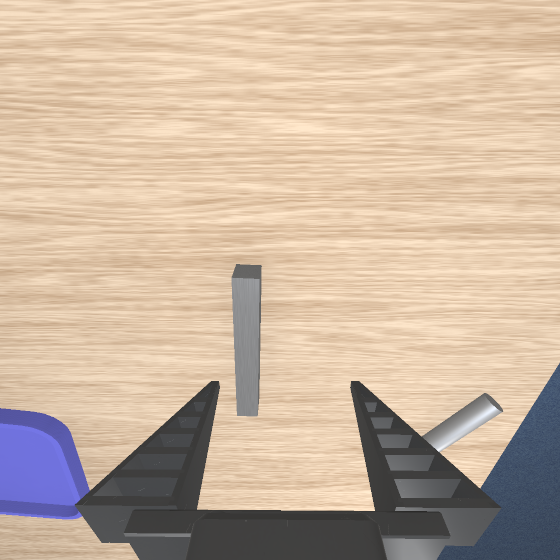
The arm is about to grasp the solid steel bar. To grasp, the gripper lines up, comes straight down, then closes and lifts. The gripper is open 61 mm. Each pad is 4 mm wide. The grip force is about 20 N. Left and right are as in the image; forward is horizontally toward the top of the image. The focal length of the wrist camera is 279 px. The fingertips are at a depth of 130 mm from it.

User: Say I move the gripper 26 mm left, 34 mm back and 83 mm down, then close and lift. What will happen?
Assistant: It's held firmly, and lifts cleanly.

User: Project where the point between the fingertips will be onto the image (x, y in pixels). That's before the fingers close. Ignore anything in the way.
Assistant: [250, 329]

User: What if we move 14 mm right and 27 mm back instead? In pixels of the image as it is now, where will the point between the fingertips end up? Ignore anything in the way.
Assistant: [311, 422]

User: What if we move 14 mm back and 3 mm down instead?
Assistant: [284, 399]

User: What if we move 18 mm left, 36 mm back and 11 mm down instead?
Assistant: [252, 413]
